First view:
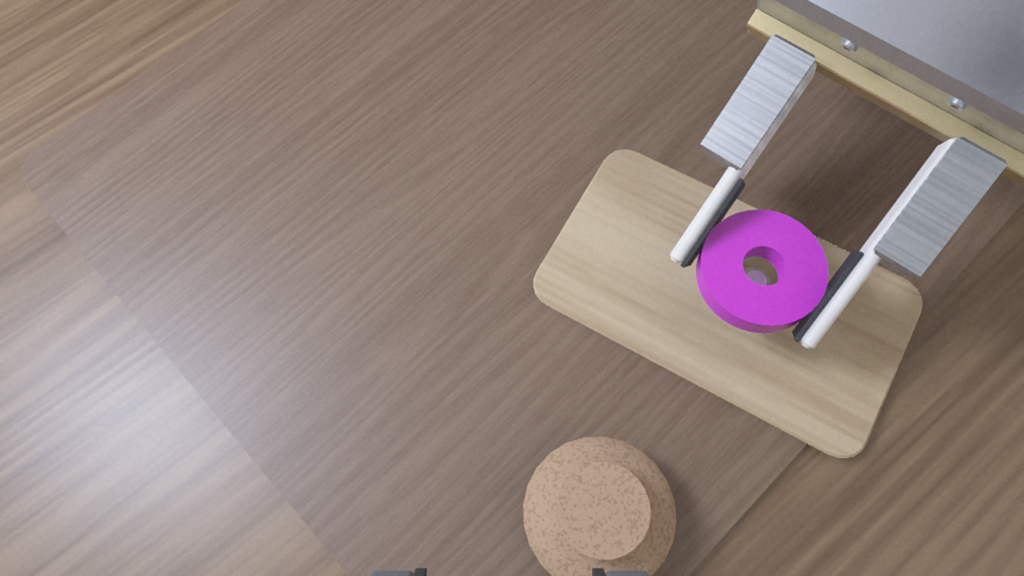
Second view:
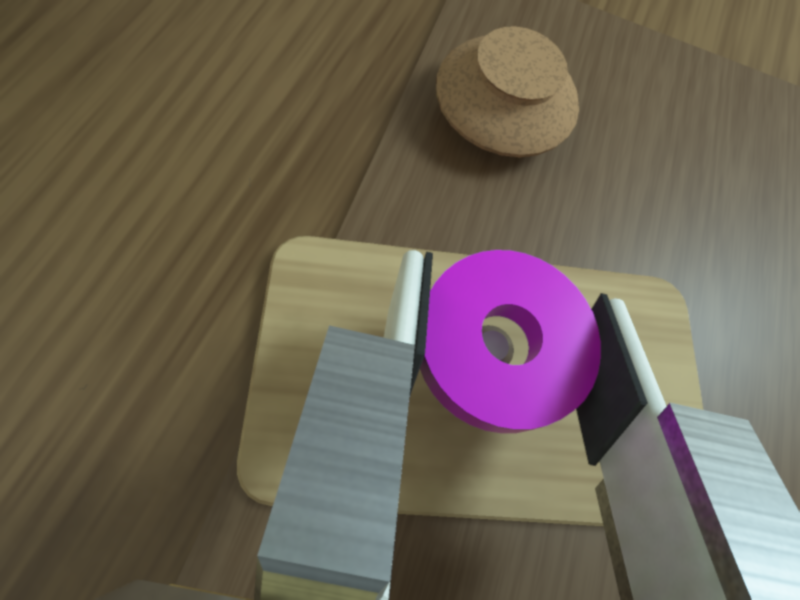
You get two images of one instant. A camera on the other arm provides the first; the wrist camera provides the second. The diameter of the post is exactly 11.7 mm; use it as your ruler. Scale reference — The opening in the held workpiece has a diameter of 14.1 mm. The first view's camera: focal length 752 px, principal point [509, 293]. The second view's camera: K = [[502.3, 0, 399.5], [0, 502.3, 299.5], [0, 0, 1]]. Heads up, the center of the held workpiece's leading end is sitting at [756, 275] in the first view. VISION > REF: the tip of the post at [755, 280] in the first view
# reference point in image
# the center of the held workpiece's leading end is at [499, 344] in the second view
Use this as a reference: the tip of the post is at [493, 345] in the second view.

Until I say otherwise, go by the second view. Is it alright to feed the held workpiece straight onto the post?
Yes. It's lined up and straight, so slide it straight on.
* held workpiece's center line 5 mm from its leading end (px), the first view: [761, 270]
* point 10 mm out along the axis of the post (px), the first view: [764, 269]
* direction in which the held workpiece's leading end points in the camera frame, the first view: [0.03, 0.35, 0.94]
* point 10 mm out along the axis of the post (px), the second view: [507, 333]
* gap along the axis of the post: 2.9 mm
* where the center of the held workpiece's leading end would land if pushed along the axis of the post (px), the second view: [496, 347]
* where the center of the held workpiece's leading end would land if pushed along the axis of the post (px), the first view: [754, 278]
